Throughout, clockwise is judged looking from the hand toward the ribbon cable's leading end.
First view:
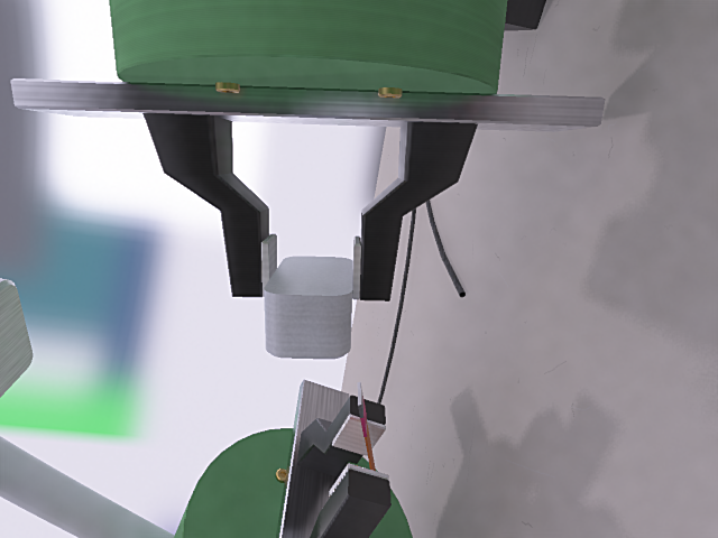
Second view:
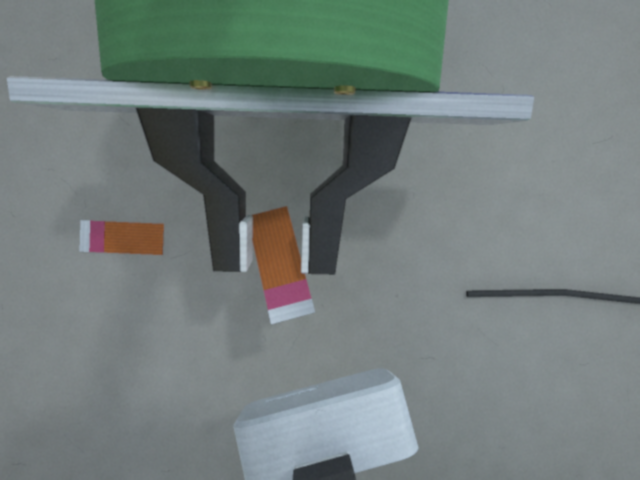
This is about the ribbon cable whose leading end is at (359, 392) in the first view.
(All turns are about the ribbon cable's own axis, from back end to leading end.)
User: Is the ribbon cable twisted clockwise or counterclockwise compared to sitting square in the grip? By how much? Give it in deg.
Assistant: 3° clockwise
